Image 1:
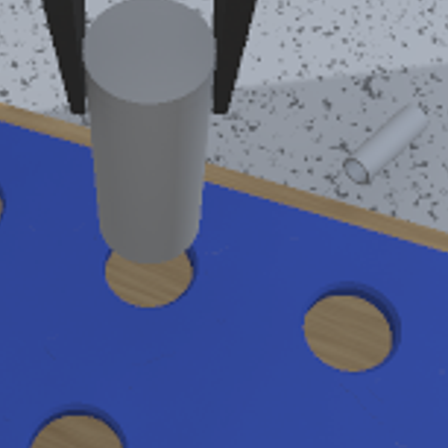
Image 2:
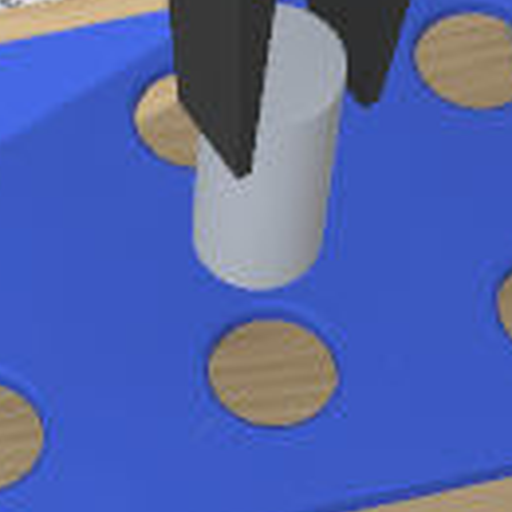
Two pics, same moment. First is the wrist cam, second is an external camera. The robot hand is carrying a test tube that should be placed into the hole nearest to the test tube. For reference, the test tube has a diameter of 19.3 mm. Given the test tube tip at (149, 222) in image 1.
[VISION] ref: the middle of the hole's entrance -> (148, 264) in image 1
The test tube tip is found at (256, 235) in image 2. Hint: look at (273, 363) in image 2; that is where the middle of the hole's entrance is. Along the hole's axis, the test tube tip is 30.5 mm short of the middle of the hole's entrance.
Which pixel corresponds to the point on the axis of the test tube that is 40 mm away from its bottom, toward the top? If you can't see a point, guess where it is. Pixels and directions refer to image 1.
(149, 85)
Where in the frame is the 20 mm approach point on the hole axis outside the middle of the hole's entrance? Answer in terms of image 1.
(148, 218)
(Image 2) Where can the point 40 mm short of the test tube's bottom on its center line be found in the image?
(272, 95)
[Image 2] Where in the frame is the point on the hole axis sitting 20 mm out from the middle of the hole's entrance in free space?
(281, 304)
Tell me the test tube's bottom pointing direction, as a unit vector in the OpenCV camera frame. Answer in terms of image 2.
[-0.02, 0.41, 0.91]
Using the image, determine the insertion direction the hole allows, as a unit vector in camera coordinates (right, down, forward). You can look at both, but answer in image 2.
[-0.02, 0.41, 0.91]
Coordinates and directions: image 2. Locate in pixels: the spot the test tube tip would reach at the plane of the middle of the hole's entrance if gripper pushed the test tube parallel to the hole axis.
(246, 329)
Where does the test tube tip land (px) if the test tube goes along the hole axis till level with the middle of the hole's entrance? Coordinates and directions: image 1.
(149, 293)
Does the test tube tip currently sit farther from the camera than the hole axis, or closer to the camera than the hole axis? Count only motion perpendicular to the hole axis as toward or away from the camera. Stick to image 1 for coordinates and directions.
Closer
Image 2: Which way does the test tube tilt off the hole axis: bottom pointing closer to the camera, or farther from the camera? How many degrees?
0 degrees
